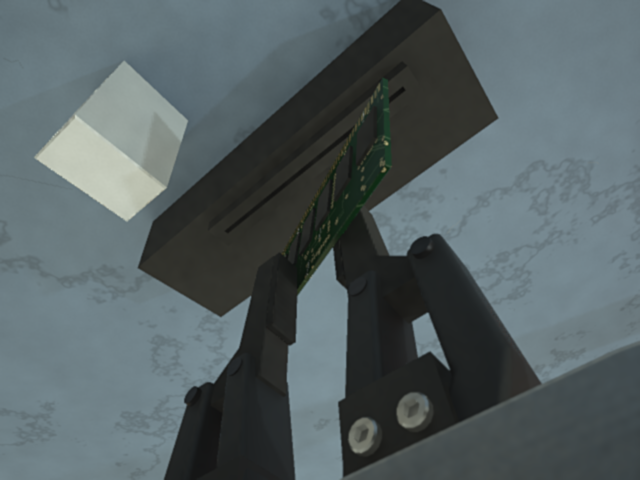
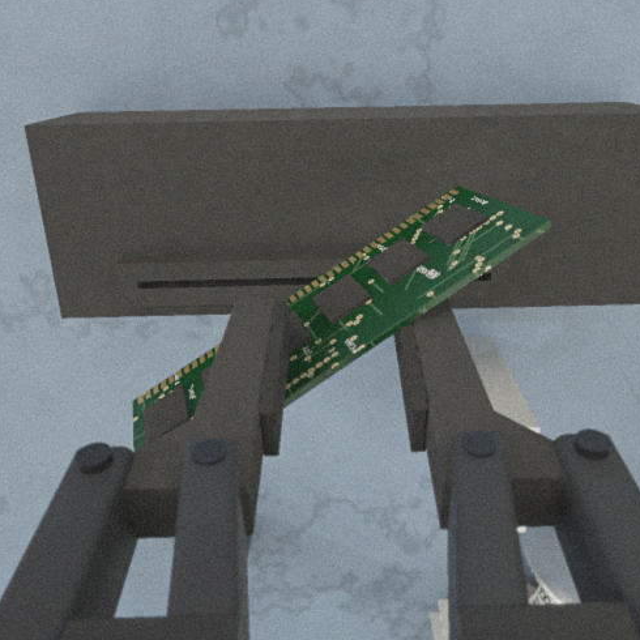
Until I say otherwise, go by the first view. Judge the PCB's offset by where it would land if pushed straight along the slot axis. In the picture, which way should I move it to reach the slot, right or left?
left
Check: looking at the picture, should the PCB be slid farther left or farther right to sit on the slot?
Farther left
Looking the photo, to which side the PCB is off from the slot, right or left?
Right
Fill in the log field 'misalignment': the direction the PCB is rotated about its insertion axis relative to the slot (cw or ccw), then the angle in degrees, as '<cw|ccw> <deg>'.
ccw 28
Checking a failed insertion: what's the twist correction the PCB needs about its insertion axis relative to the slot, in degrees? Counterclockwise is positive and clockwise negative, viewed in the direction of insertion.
-28°
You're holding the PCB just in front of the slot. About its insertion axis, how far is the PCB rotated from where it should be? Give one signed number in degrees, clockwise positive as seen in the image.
-28°
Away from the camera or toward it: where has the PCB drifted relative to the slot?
Away from it
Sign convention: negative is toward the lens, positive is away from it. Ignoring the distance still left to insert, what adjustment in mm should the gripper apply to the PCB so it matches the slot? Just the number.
-0.8
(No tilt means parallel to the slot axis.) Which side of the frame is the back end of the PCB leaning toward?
Left
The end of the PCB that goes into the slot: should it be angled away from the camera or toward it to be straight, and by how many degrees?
Away from the camera, 8°
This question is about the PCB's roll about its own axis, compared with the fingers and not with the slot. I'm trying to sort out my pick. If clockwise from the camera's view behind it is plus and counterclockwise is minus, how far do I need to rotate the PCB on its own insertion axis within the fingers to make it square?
28°
